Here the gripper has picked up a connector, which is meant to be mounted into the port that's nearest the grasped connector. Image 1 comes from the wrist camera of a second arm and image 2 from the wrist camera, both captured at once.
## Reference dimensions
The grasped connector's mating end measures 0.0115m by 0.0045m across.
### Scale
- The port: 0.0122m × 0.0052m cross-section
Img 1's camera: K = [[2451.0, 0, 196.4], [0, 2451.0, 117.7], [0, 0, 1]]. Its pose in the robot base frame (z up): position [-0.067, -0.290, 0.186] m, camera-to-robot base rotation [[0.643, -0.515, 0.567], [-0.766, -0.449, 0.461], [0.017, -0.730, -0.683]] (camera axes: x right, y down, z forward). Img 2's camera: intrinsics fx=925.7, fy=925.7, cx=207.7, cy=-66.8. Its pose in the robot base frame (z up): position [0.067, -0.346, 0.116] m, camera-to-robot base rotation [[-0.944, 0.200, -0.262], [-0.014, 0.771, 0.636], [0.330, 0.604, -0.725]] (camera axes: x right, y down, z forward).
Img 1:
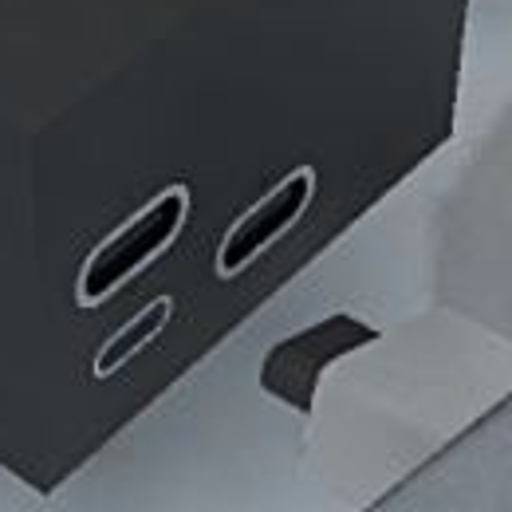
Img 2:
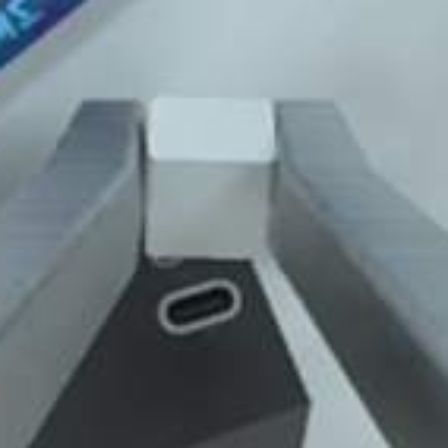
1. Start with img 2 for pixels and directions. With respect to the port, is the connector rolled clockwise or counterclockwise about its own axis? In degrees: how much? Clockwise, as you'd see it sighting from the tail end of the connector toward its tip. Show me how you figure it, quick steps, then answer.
Across its tip, its midline runs from (165, 247) to (237, 249)
Matched to the port, that would run from (167, 259) to (235, 238)
So it's rolled about 19° clockwise
=> 19° clockwise
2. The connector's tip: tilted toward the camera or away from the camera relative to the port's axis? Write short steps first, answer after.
If it were straight, the connector would be seen about 32° from end-on
It's seen about 27° from end-on
Its tail end leans 32 - 27 = 5° toward the camera, so its tip points away from the camera
=> away
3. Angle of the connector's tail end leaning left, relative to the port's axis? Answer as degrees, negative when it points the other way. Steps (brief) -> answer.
Tip at (201, 248)
30 mm back along its center line: (210, 142)
If it were straight, that would be at (203, 127)
The difference has a component of 7.6 px right
At about 7.33 px/mm, that's 7.6 / 7.33 = 1.0 mm
Its tail end leans asin(1.0 / 30) = 2° that way, so its tip points left
=> -2
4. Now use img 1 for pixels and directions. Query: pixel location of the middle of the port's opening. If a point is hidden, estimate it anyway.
(133, 245)
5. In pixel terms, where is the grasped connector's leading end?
(302, 349)
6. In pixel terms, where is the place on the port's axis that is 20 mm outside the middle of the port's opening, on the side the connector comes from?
(322, 364)
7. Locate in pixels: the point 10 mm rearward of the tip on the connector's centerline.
(403, 406)
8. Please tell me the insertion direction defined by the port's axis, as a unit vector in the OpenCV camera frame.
[-0.77, -0.45, 0.46]
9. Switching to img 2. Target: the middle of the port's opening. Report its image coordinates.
(199, 306)
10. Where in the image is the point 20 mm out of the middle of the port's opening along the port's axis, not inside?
(200, 240)
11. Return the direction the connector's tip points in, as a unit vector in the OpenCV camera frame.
[-0.05, 0.72, 0.69]
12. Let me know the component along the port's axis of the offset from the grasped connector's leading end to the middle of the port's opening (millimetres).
18.0
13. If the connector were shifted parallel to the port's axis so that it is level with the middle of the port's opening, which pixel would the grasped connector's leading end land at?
(200, 307)
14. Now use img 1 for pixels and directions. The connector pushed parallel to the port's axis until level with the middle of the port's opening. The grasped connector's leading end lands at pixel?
(133, 243)
